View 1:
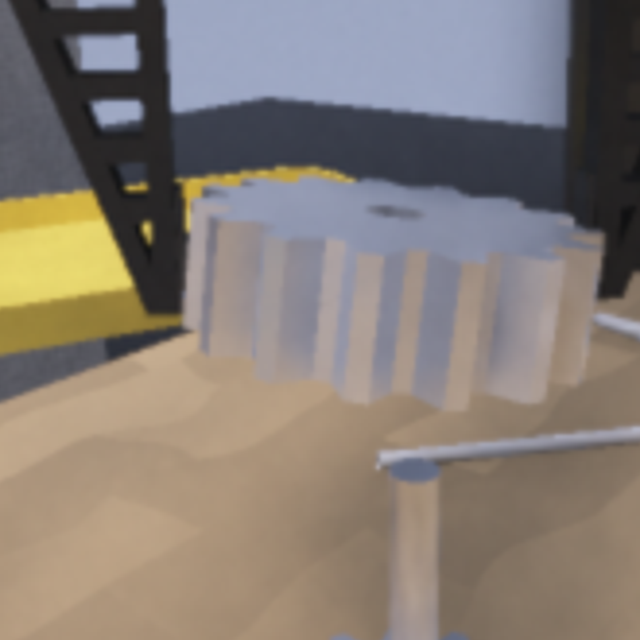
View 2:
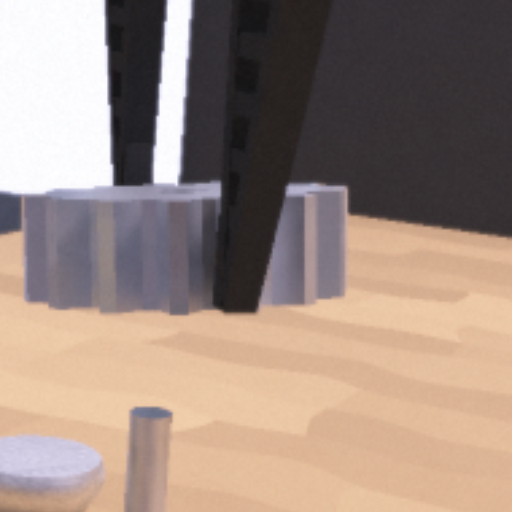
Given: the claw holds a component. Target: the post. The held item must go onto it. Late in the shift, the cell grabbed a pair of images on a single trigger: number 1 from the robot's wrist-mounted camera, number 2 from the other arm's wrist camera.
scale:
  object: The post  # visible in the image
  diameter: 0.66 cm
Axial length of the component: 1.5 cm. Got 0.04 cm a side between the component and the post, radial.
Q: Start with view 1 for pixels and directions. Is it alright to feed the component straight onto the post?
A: Not yet. Swing the component's back end 6° left and 4° closer to the camera, pivoting on its lower end. Shift the component 4 mm right and 3 mm farther from the camera. Then guide it straight on.
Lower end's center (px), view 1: (381, 334)
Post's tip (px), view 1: (414, 470)
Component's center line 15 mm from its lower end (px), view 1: (395, 213)
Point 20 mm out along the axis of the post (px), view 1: (415, 324)
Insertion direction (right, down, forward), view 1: [0.03, 0.96, 0.27]
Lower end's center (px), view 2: (185, 293)
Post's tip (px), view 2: (151, 412)
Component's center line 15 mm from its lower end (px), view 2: (183, 191)
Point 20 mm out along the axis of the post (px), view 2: (159, 285)
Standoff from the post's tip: 20 mm
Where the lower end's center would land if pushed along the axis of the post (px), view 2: (175, 420)
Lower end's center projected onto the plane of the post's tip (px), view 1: (382, 481)
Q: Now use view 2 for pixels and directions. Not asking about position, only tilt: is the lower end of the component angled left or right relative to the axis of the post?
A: Right
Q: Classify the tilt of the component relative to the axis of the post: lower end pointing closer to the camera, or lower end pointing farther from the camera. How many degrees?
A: Closer, 5°
